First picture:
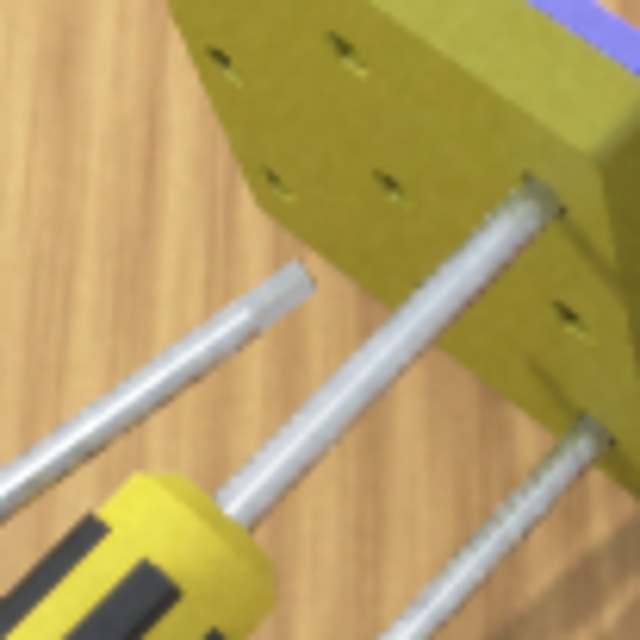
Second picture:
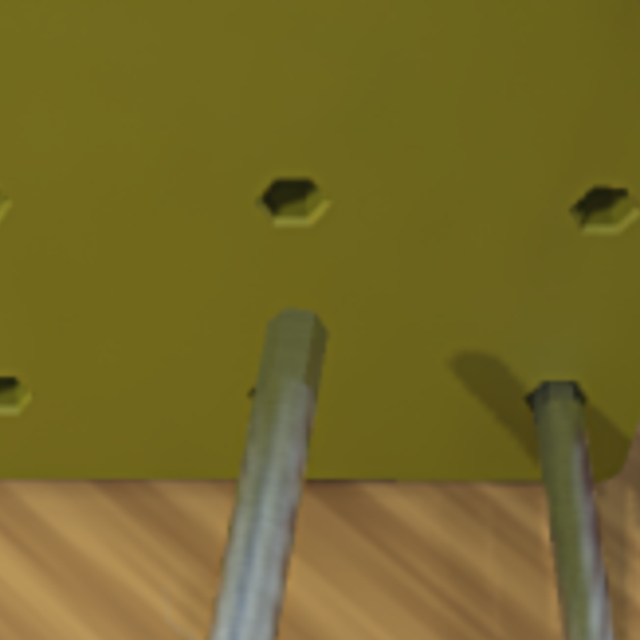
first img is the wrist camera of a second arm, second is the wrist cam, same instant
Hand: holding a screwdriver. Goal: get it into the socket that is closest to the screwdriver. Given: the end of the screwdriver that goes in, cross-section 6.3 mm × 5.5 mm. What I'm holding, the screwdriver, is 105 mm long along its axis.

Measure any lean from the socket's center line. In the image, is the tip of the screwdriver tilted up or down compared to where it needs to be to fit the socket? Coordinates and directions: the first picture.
down
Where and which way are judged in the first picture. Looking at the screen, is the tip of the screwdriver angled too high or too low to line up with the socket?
Too low
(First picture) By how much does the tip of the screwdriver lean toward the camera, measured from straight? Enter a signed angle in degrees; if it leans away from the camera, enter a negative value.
4°
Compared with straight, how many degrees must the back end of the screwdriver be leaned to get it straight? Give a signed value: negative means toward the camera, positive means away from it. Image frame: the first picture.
-4°
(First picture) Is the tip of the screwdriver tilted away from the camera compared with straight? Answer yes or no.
no
